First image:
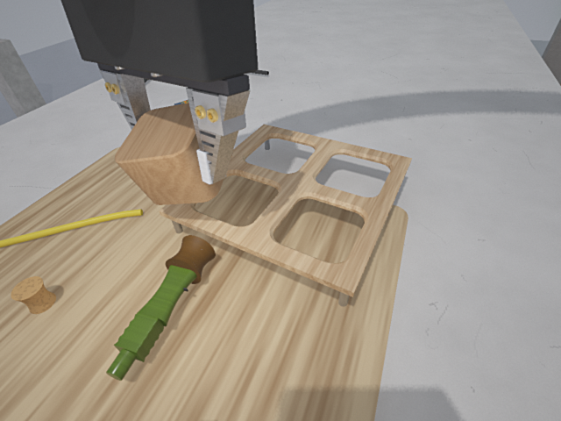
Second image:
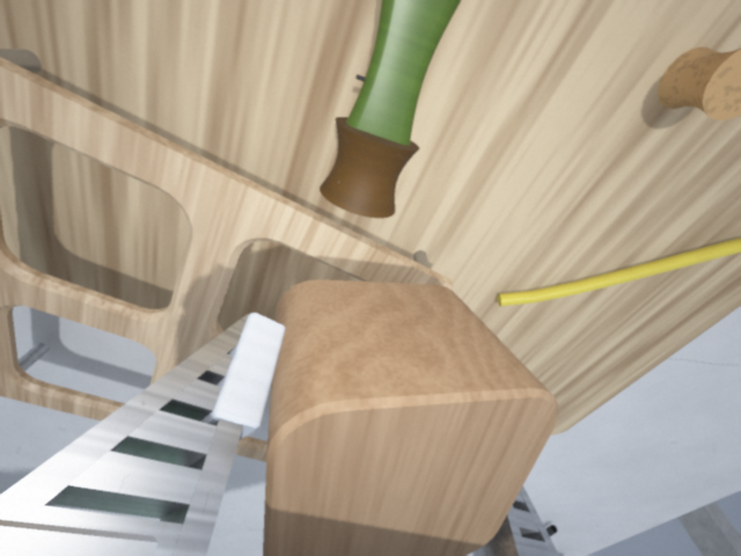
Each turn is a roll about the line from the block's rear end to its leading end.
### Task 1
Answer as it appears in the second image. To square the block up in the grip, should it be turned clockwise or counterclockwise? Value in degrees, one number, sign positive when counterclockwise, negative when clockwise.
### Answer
-29

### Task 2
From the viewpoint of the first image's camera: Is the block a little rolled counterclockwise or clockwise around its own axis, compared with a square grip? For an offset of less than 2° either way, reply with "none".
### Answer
counterclockwise

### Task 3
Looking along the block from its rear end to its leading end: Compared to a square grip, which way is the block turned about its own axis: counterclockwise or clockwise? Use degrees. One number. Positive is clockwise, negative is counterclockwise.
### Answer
-29

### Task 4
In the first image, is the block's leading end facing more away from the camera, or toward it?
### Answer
away
